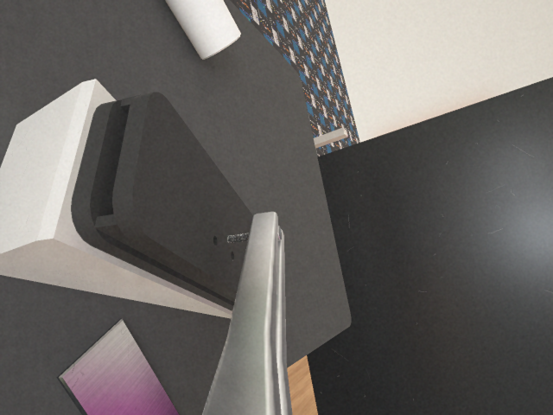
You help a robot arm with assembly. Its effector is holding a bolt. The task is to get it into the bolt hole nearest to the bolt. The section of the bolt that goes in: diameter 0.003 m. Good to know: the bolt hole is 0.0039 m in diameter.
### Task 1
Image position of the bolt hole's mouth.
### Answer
x=215, y=240

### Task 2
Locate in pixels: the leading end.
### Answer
x=228, y=239

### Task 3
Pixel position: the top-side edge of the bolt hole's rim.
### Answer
x=214, y=235

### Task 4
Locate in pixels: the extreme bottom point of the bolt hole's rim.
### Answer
x=215, y=246

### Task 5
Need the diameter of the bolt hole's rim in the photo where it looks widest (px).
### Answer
10 px

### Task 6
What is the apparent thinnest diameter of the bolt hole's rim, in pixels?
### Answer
4 px

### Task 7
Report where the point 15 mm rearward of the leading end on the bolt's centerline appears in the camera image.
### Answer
x=266, y=234

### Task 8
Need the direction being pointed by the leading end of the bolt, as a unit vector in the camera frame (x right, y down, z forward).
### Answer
[-0.97, 0.14, 0.19]

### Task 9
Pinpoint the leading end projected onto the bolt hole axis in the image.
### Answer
x=228, y=239

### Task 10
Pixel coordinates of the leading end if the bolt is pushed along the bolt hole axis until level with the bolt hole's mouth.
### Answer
x=214, y=241
